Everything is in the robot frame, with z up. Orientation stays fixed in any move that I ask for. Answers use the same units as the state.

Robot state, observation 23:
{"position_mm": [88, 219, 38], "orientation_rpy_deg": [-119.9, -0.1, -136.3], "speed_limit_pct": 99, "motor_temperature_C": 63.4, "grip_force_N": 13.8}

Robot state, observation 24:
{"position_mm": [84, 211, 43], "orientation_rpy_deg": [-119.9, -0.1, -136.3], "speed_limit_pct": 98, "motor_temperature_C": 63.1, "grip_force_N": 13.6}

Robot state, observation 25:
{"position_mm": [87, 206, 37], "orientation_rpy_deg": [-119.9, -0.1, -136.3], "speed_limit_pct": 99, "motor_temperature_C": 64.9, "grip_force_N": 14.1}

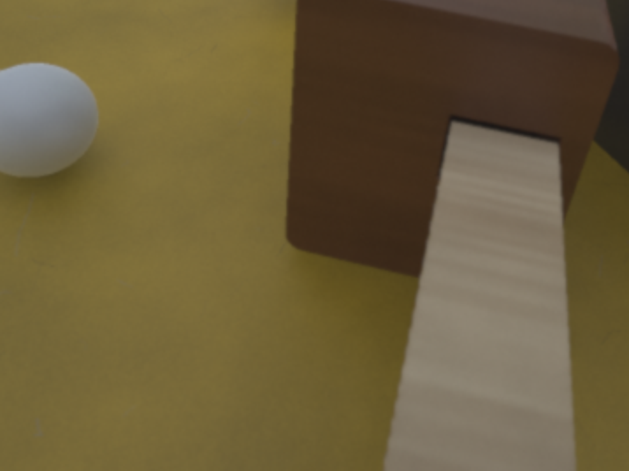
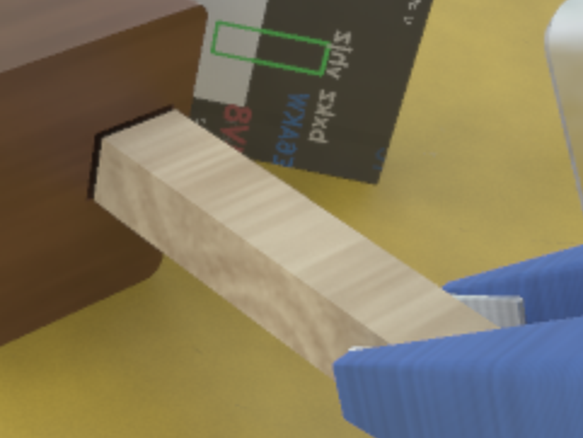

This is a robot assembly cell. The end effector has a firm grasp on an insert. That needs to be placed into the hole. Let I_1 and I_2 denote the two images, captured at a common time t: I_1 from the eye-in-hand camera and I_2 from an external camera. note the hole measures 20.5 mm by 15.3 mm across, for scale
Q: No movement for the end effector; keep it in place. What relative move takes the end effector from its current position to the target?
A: [0, 0, 0]
